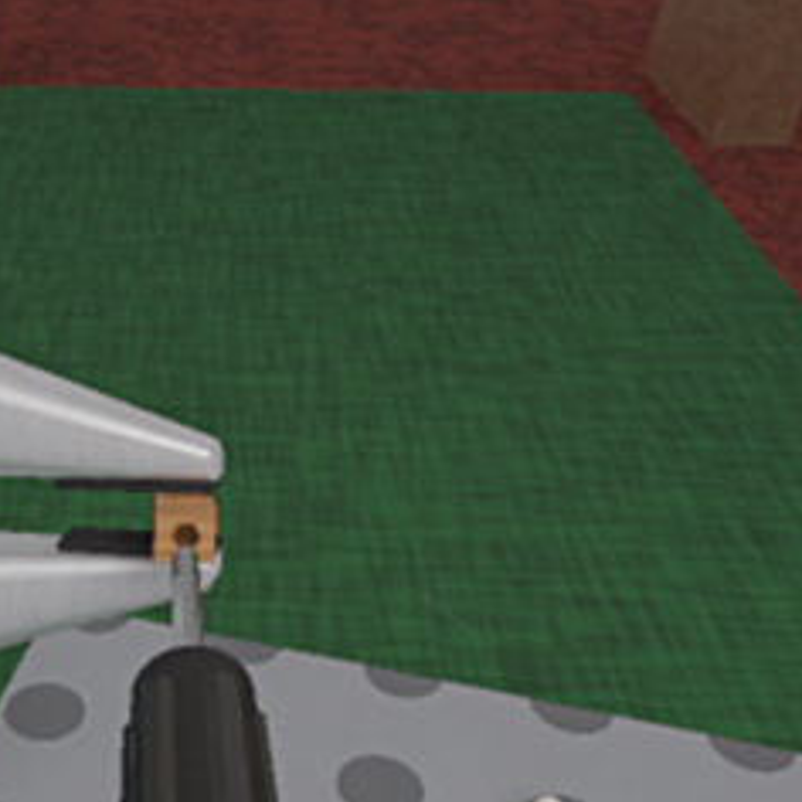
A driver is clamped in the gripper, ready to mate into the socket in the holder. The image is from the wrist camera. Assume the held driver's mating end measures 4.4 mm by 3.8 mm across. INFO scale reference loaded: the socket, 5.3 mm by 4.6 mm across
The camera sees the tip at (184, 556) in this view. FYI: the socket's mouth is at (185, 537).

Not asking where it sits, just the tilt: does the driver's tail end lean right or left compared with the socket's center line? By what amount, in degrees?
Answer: 2° left
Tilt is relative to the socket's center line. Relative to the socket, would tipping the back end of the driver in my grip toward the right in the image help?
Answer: Yes
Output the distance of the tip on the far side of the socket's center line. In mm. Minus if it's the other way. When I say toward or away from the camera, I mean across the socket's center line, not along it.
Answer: -1.4
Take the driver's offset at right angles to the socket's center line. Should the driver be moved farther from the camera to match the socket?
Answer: Yes
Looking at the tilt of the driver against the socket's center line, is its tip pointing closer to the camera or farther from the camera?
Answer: Closer
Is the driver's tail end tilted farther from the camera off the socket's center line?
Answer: Yes
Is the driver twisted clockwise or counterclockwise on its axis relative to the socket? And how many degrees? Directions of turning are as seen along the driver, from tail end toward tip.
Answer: Unclear from this view: probably between 7° clockwise and 26° counterclockwise. A closer look or another angle would help.
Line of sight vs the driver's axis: 27°
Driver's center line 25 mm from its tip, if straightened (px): (191, 607)
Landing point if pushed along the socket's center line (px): (181, 530)
